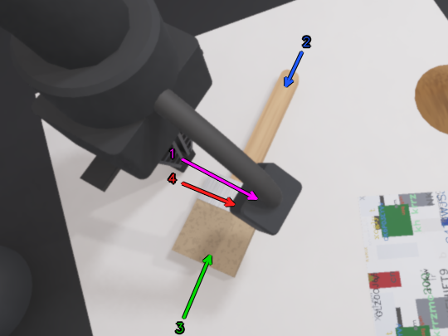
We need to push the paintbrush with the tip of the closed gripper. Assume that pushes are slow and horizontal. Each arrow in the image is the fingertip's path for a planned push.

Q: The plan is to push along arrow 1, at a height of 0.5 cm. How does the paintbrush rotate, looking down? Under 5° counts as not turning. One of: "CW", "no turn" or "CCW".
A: CCW
